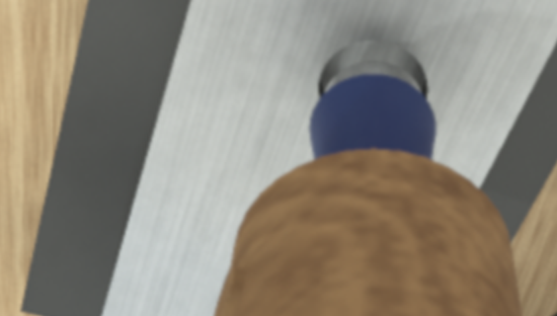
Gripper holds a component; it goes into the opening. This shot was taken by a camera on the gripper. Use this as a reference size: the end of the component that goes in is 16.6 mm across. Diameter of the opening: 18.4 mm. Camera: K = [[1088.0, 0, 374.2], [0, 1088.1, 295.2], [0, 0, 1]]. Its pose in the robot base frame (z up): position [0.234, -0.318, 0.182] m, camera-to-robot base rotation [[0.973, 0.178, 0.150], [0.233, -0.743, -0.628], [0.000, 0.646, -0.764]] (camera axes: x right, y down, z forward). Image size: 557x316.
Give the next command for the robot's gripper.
It's lined up and straight, so slide it straight in.

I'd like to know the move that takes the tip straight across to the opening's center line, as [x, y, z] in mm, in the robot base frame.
[0.0, 0.0, 0.0]

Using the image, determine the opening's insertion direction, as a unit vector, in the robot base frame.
[0.00, 0.00, -1.00]

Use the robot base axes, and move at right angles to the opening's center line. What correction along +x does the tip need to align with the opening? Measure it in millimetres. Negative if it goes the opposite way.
0.0
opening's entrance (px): [373, 90]
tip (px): [373, 104]
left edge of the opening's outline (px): [318, 90]
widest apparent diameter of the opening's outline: 110 px
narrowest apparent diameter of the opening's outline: 97 px
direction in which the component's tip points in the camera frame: [0.00, -0.65, 0.76]
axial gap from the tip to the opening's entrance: 4.5 mm
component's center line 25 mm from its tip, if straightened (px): [372, 191]
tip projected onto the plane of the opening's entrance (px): [373, 90]
